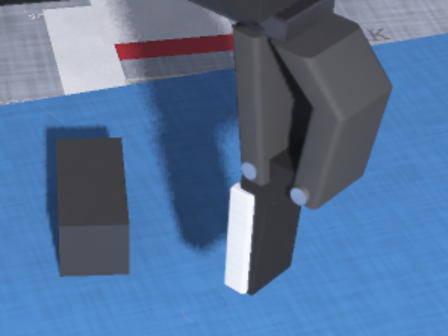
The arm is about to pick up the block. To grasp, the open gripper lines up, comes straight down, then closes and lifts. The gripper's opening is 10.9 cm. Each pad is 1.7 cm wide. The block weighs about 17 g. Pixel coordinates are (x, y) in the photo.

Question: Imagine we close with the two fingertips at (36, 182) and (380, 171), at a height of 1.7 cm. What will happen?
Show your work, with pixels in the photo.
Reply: Way in: clear.
The fingers overlap it by 0.3 cm from their tips.
Width at the pads: 2.1 cm
Once gripped, the pads press on it head-on.
Weight: about 17 g
Center of mass: (91, 205), 0.4 cm horizontally from the middle of where it's gripped
The pads can hold that.
Answer: It's held firmly, and lifts cleanly.
